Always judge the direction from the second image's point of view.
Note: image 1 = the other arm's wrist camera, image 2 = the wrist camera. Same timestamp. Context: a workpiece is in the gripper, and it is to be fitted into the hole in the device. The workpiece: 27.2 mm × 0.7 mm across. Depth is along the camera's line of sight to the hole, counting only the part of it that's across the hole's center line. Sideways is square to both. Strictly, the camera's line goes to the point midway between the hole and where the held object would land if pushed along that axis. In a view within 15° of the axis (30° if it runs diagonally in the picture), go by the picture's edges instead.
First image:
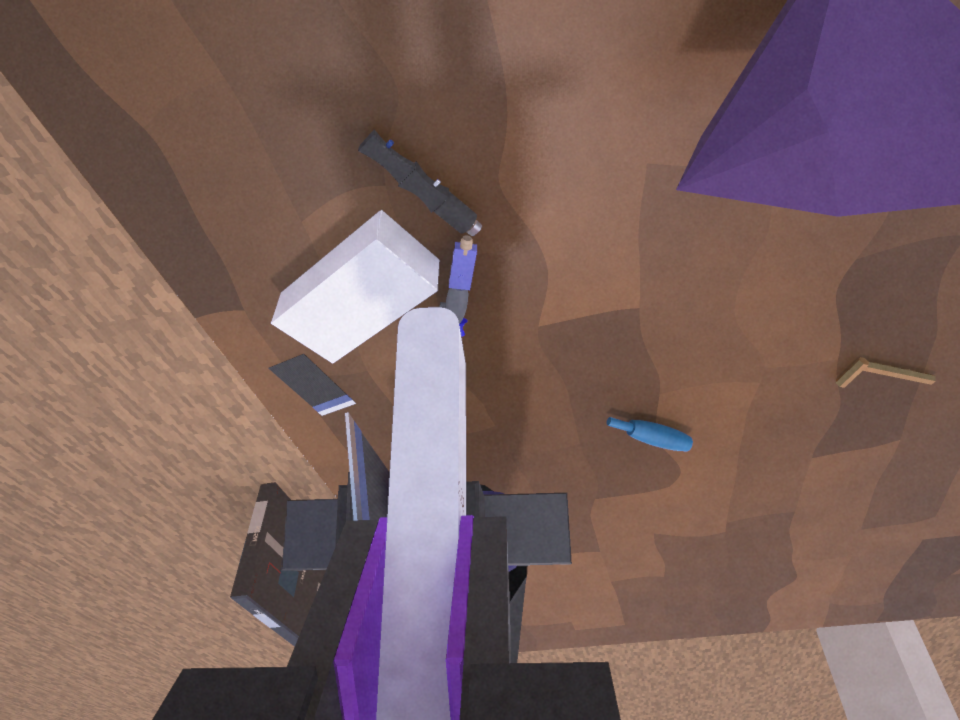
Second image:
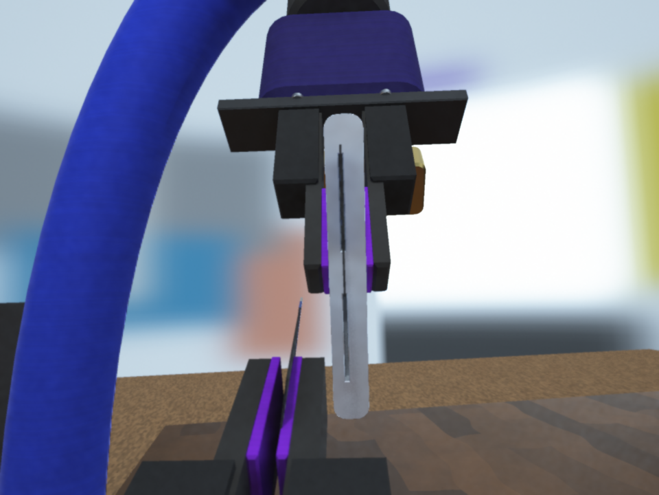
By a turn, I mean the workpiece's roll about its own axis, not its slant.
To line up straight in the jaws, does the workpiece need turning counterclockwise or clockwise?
Counterclockwise
